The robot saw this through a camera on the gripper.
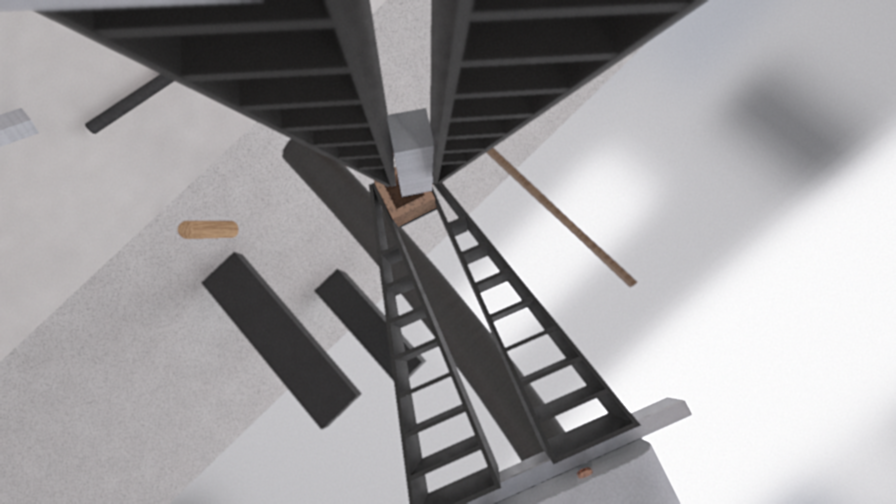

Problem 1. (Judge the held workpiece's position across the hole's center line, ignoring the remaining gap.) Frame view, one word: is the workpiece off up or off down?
up

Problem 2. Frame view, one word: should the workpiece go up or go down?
down

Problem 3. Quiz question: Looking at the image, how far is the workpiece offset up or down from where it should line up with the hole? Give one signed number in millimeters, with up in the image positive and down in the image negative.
+2 mm

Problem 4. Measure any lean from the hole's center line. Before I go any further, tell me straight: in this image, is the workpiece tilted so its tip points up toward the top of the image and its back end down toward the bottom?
No

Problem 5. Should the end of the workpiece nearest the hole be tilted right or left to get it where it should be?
right

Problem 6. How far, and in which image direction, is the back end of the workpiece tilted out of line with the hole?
3° to the right

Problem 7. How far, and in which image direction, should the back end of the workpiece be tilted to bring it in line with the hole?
3° to the left

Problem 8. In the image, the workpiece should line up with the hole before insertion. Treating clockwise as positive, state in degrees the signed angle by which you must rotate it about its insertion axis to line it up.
-15°

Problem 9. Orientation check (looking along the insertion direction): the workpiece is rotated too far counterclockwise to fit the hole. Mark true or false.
False

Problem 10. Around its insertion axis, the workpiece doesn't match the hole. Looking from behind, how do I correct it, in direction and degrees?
Counter-clockwise by 15°

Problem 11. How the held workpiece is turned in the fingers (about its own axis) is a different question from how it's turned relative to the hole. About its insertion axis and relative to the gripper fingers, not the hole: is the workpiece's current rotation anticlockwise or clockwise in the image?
anticlockwise

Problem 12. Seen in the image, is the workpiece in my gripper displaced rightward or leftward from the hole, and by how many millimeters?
Rightward, 4 mm
